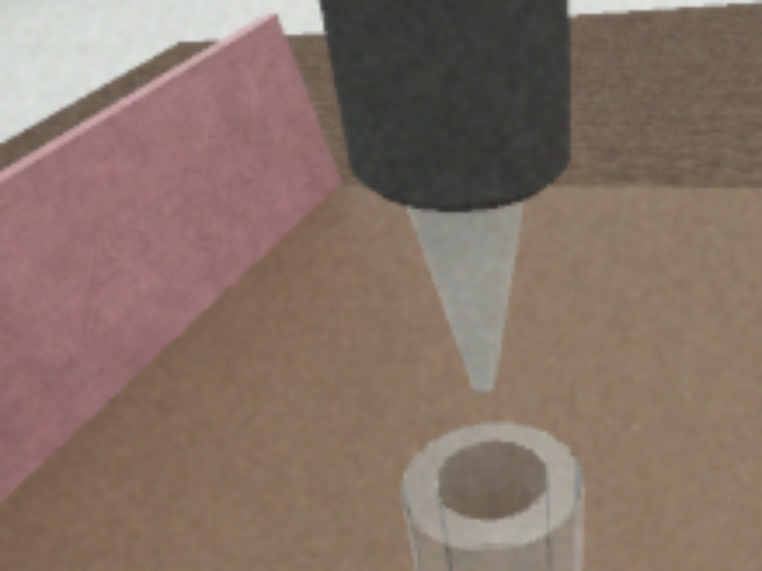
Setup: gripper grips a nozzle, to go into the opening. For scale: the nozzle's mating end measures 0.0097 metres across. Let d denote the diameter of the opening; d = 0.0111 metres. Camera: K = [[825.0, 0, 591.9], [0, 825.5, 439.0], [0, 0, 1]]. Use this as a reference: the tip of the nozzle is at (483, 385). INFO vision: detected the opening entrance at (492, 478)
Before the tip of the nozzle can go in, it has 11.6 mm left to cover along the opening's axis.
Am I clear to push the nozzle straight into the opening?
Yes. It's lined up and straight, so push it straight in.
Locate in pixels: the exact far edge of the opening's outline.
(488, 441)
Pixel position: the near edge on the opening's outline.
(496, 519)
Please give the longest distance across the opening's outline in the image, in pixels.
113 px
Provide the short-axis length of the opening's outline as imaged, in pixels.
78 px
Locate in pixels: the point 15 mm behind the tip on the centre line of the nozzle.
(468, 231)
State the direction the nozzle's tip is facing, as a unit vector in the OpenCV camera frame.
[-0.01, 0.75, 0.66]
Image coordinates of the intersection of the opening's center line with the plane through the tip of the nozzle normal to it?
(483, 385)
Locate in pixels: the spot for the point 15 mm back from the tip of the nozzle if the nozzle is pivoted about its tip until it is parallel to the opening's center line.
(468, 231)
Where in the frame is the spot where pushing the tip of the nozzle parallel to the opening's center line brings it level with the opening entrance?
(492, 478)
